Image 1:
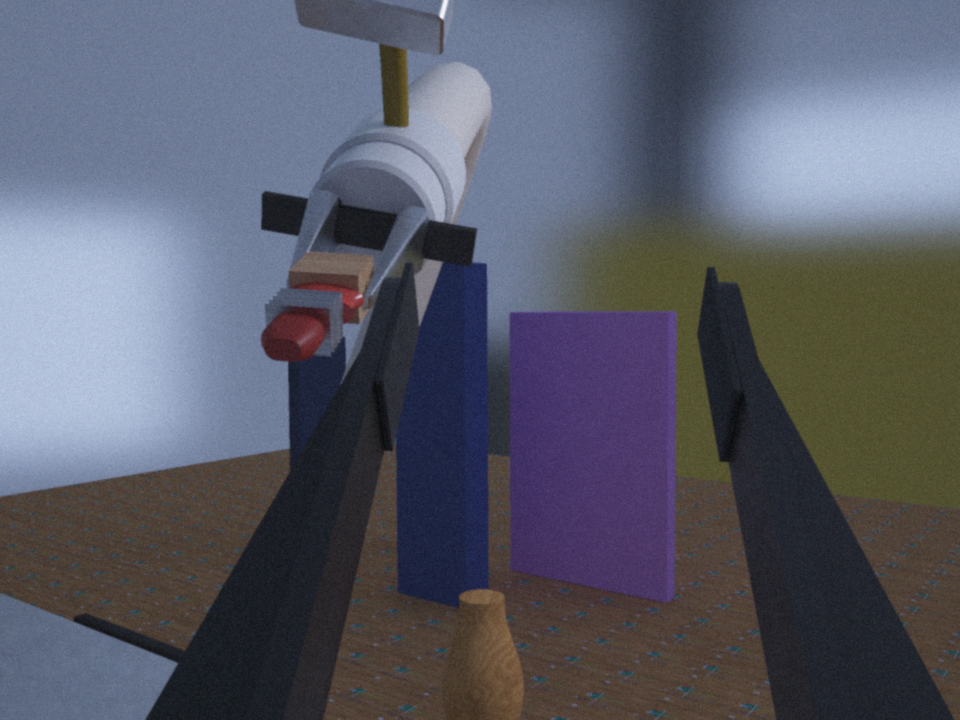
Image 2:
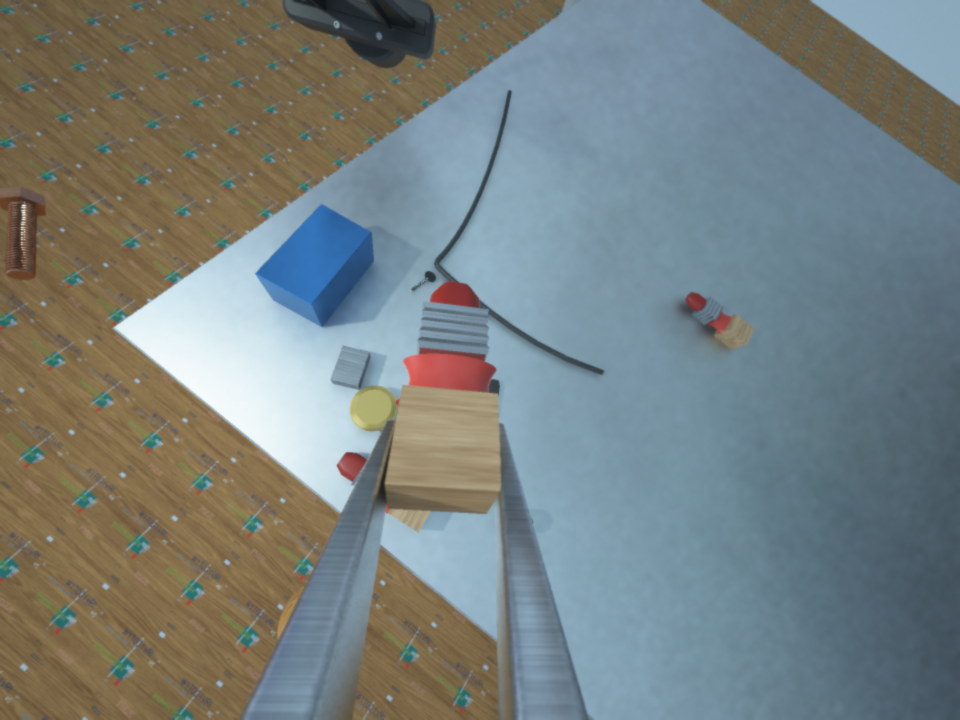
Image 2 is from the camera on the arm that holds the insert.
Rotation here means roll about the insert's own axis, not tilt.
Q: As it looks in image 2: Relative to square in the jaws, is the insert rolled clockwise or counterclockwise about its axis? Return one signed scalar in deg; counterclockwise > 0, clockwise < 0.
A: -6.7
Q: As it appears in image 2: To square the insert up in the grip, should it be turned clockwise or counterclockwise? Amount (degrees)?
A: 6.7° counterclockwise
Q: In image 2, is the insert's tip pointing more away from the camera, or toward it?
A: Away
